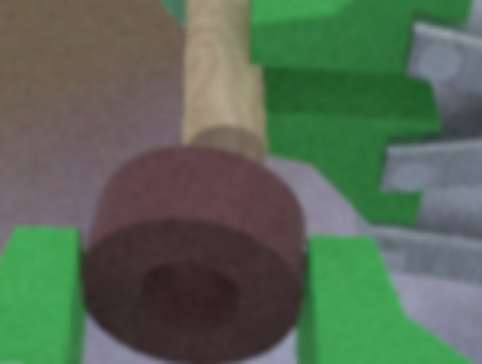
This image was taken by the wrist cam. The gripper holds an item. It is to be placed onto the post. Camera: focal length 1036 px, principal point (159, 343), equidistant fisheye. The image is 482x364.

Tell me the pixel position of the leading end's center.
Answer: (200, 223)
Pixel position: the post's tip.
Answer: (225, 155)
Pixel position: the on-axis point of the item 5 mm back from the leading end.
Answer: (194, 263)
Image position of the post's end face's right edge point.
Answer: (266, 155)
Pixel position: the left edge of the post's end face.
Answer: (183, 155)
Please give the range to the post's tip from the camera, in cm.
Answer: 10.5 cm
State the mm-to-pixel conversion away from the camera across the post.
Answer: 7.1
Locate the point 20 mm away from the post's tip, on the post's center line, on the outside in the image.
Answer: (226, 312)
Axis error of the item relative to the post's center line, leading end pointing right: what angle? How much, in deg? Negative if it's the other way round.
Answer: 6
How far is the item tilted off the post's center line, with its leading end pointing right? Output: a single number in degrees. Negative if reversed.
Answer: 6
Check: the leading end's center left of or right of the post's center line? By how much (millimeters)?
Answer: left, 2.4 mm
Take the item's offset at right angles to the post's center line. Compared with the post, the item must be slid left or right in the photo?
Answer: Right
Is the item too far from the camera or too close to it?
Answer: Too close to the camera, by 2.7 mm.
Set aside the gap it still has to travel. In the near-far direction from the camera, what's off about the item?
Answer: It's too near the camera.
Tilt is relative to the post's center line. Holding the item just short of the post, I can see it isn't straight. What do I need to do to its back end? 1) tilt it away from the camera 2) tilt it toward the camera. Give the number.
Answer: 1
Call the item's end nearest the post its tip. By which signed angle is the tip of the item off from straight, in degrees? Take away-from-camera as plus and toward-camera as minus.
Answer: +3°
